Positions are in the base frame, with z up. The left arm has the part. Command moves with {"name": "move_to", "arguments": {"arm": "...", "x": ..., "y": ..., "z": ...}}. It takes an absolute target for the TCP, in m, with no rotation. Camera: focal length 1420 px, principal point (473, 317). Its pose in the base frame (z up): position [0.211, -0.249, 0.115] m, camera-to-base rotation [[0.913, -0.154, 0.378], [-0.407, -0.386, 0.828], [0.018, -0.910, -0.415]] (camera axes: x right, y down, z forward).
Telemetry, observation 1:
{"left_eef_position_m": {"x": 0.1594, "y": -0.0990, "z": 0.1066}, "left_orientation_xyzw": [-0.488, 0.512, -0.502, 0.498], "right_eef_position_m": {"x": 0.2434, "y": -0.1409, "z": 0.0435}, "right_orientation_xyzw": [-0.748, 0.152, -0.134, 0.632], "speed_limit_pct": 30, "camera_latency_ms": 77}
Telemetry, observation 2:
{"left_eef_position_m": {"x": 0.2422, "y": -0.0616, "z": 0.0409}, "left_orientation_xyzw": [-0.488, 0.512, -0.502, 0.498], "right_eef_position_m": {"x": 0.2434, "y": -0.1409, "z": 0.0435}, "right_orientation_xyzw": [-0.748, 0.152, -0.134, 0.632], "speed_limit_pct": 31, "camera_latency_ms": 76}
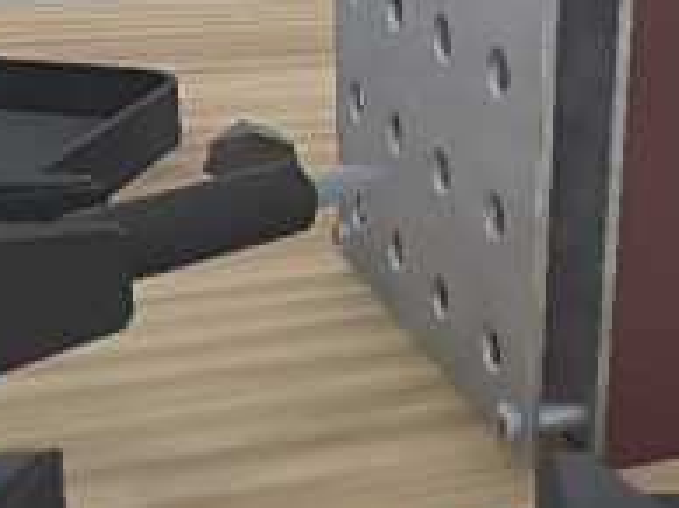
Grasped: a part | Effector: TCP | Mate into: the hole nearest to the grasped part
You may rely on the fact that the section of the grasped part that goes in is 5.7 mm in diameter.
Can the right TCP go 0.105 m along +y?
{"name": "move_to", "arguments": {"arm": "right", "x": 0.2434, "y": -0.0359, "z": 0.0435}}
